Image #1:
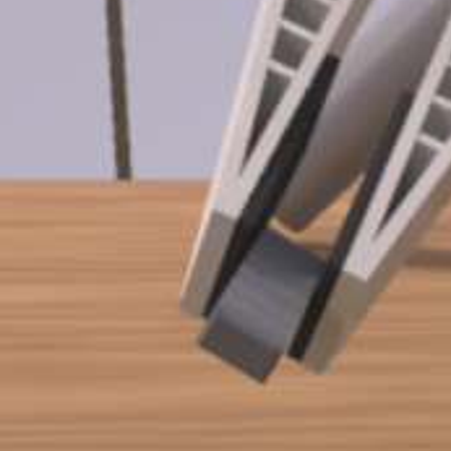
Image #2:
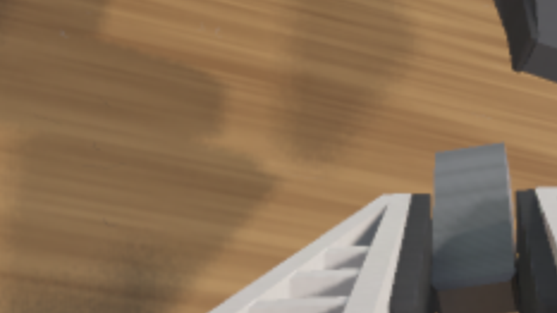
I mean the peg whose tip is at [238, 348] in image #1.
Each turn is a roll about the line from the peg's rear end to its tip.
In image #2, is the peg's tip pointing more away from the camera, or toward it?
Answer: away

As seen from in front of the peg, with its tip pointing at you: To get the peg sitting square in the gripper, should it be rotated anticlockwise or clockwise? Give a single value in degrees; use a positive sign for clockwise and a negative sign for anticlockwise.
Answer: -7

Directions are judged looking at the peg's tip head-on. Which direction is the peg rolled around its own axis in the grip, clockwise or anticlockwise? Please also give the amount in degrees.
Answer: clockwise, 7 deg

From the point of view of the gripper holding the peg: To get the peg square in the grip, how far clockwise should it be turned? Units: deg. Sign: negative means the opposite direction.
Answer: +7

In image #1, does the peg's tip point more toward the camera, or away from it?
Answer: toward
